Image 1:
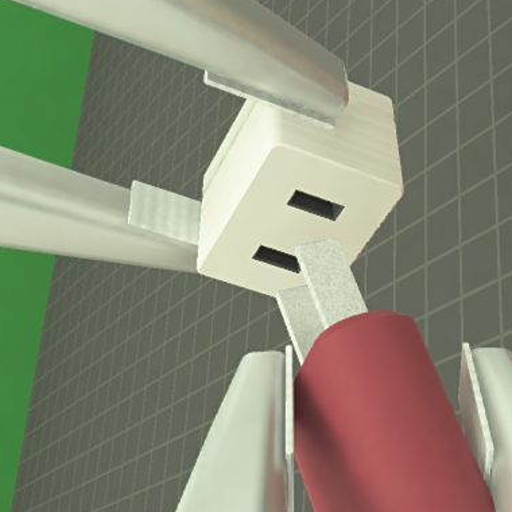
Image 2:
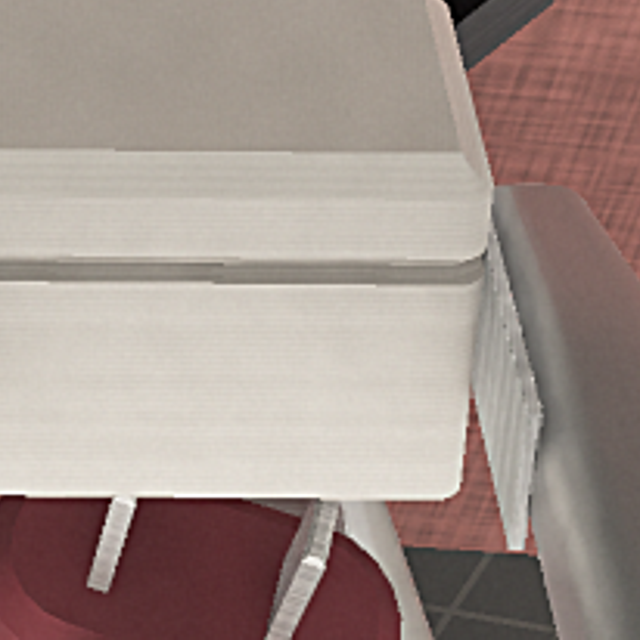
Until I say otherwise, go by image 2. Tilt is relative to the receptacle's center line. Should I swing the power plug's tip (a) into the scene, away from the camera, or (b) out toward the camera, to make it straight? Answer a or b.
a
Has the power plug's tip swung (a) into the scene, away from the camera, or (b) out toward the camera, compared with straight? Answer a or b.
b
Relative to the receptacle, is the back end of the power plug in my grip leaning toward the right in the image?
No
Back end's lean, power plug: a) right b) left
b
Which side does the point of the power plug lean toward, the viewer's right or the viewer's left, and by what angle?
The viewer's right, 7.8°
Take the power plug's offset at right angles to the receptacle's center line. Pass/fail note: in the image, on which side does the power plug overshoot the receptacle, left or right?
Right
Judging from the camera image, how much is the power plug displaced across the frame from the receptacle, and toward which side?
2.2 mm toward the right
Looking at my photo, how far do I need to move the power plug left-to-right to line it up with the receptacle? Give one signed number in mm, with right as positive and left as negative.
-2.2 mm
